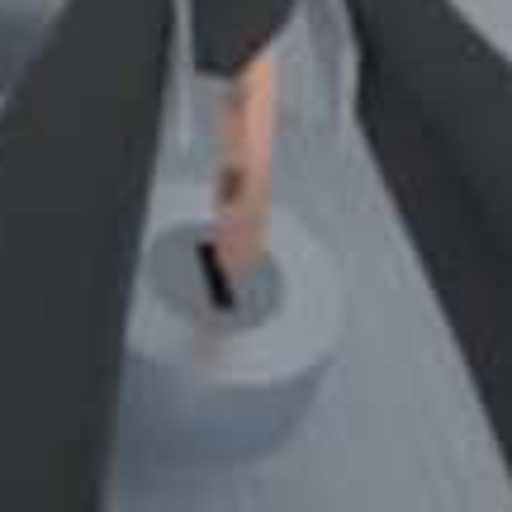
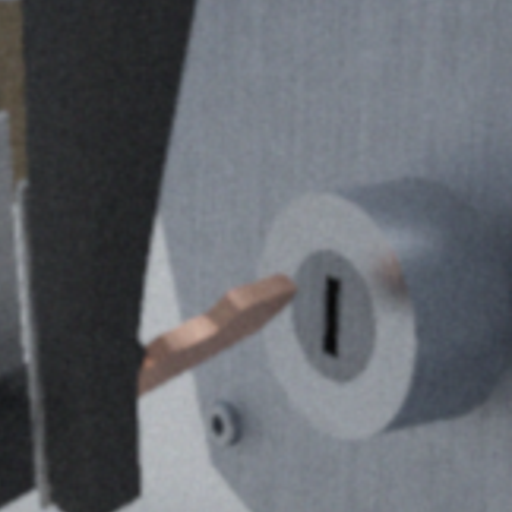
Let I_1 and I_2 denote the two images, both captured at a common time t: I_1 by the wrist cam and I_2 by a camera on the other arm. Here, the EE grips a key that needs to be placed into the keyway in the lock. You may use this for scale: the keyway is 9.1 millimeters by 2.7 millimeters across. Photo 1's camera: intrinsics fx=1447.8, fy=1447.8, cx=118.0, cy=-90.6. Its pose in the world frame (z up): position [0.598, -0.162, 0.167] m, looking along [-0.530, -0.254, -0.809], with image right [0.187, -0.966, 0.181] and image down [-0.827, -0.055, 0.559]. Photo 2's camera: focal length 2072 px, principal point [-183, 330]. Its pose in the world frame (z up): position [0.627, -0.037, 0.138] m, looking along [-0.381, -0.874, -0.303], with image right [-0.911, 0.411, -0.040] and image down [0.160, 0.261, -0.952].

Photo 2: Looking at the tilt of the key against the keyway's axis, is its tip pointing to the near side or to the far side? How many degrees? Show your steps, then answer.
If it were straight, the key would be seen about 55° from end-on
It's seen about 53° from end-on
Its tail end leans 55 - 53 = 2° to the near side, so its tip points to the far side
So: 2° to the far side
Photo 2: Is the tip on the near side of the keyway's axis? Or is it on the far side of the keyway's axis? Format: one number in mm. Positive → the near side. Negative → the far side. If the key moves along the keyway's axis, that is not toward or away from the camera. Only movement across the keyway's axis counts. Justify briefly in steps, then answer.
Photo 2: tip at [287, 287], keyway at [332, 316]
Photo 1: tip at [239, 265], keyway at [215, 275]
Let g be the gap along the axis, d the offset away from photo 2's camera, and s the offset downward in photo 2
s ≈ -4.0 mm
In photo 2 it looks 3.9 mm out along the axis: 0.81 g + 0.59 d + 0.01 s = 3.9
In photo 1 it looks 1.9 mm across the axis (right is positive): 0.67 d - 0.74 s = 1.9
Solving: g = 6.0 mm, d = -1.6 mm
So: 1.6
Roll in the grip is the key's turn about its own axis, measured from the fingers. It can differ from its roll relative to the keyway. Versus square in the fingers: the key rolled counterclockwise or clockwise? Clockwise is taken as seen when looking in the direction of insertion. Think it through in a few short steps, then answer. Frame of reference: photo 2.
Across its tip, its midline runs from [280, 279] to [294, 295]
Square in the fingers, that would run from [279, 283] to [295, 292]
So it's rolled about 26° clockwise
So: Clockwise
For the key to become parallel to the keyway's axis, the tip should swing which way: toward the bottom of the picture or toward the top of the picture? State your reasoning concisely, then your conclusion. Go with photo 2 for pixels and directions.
Tip at [287, 287]
30 mm back along its center line: [75, 405]
If it were straight, that would be at [43, 332]
The difference has a component of 77.1 px toward the bottom of the picture
At about 9.89 px/mm, that's 77.1 / 9.89 = 7.8 mm
Its tail end leans asin(7.8 / 30) = 15° that way, so its tip points toward the top of the picture
So: Down
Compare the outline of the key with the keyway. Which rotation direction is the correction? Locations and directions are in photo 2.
Counterclockwise
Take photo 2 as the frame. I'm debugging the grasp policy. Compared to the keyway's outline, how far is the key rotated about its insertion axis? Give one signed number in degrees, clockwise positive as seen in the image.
38°
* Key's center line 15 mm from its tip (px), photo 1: [244, 131]
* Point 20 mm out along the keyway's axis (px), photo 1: [262, 129]
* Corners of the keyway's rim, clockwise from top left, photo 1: [192, 242], [217, 242], [238, 309], [213, 310]
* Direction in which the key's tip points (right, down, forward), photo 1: [0.00, 0.93, 0.37]
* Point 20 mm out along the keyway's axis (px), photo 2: [176, 346]
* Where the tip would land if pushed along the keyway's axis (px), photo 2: [333, 279]
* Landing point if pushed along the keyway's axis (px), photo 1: [225, 307]
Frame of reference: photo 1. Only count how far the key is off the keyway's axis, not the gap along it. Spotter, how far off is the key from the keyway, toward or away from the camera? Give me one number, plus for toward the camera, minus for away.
+3.8 mm
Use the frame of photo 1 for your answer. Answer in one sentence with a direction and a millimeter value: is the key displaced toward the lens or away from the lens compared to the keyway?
It is displaced 3.8 mm toward the lens.
